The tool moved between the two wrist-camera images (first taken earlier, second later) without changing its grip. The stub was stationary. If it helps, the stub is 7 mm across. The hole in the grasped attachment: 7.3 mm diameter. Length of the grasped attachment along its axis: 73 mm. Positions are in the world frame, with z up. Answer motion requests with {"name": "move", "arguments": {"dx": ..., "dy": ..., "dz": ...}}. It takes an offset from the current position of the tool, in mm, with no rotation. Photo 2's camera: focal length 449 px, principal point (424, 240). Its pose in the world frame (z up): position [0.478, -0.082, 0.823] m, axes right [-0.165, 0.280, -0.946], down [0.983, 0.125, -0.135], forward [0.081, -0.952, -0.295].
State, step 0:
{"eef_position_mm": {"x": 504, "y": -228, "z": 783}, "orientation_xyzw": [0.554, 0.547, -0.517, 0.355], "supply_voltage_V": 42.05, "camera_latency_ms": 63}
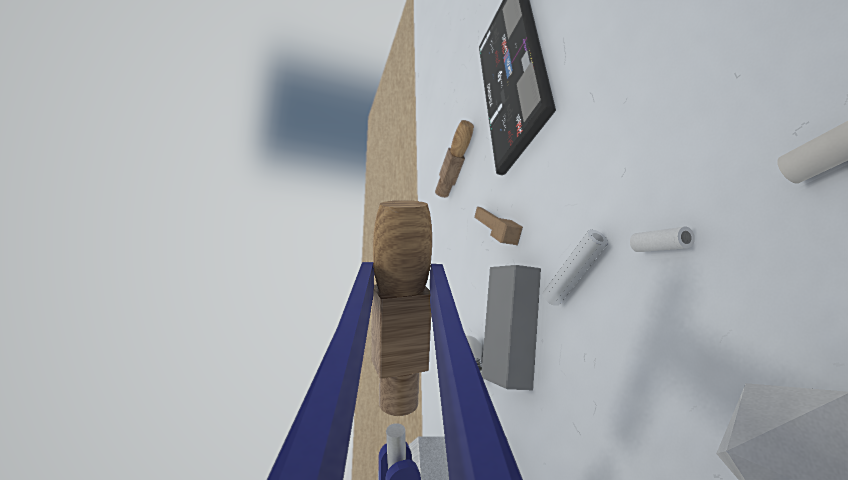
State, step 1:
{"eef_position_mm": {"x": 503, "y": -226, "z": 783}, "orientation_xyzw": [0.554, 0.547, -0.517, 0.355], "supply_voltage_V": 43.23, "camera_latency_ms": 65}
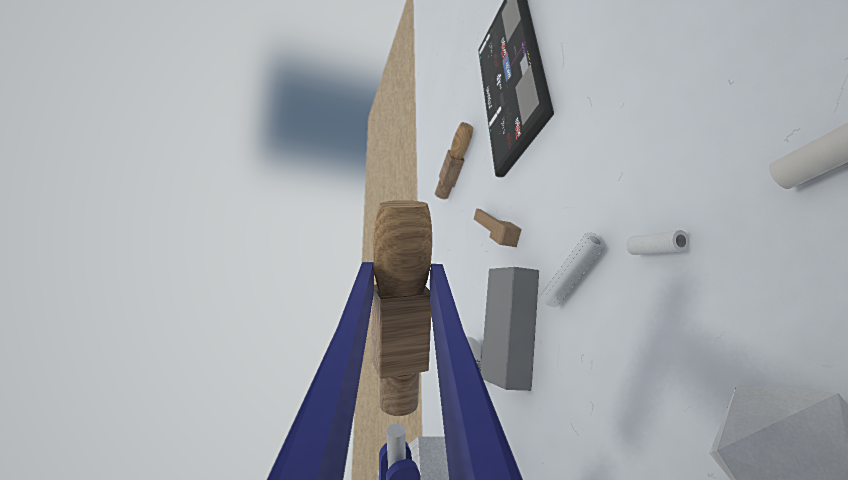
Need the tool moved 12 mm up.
{"name": "move", "arguments": {"dx": 0, "dy": 0, "dz": 12}}

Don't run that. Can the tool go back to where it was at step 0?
{"name": "move", "arguments": {"dx": 1, "dy": -2, "dz": 0}}
